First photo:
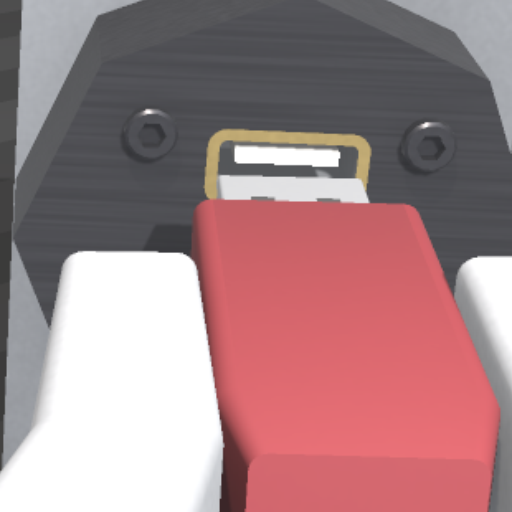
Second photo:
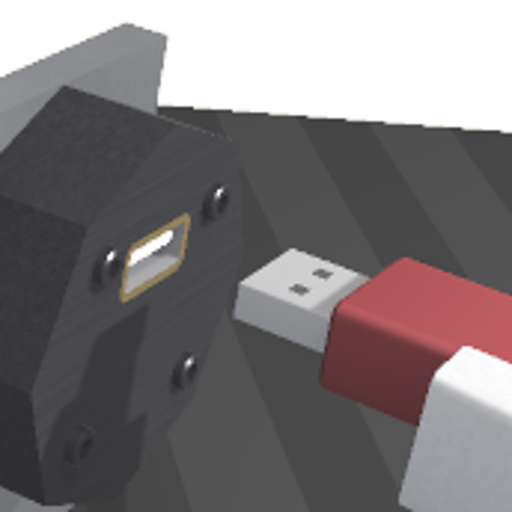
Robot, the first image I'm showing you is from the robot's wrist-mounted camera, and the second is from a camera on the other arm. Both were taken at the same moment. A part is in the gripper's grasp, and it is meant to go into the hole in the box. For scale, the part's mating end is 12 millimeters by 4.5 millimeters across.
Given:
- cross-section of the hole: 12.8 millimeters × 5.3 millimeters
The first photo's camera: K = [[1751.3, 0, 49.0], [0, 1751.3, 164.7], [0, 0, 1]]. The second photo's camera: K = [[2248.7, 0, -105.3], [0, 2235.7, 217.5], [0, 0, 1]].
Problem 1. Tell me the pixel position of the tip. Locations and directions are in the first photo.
(288,200)

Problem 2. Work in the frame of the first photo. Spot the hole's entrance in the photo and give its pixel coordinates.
(287,169)

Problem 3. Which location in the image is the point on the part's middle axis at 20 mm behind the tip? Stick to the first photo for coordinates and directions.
(313,305)

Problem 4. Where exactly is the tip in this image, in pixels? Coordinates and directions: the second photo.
(261,282)

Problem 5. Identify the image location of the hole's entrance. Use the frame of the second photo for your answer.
(155,257)

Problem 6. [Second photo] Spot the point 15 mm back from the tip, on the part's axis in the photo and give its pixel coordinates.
(385,329)

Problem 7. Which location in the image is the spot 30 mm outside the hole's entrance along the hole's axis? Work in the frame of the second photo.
(397,347)

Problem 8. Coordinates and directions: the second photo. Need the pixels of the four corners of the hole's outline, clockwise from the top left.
(131,253), (185,220), (178,261), (124,295)

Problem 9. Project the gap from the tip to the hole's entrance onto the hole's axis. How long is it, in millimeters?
14.1 mm

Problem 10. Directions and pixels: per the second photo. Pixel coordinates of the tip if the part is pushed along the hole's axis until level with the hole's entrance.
(150,241)

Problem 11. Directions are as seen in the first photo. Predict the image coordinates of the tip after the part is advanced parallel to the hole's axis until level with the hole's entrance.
(268,141)

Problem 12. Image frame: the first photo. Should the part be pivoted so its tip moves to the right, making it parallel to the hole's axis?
No

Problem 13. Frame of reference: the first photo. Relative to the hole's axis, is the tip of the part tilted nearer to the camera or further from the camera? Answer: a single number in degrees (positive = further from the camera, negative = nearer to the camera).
0.7

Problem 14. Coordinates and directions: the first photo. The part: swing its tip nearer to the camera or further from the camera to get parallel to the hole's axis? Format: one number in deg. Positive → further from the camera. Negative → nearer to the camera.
-0.7

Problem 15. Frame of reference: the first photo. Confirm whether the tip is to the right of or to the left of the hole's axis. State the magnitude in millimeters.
0.8 mm left

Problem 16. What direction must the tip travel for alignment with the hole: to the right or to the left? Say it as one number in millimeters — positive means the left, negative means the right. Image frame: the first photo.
-0.8

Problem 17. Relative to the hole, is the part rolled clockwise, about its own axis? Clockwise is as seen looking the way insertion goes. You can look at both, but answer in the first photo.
No

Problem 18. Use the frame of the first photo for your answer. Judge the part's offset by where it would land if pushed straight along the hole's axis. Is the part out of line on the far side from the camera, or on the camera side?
On the camera side, 3.3 mm.

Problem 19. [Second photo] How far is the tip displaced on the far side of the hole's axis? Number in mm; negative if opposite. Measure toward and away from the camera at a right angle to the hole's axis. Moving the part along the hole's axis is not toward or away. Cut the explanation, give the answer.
-3.0

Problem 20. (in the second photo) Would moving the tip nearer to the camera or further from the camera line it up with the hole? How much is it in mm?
3.0 mm further
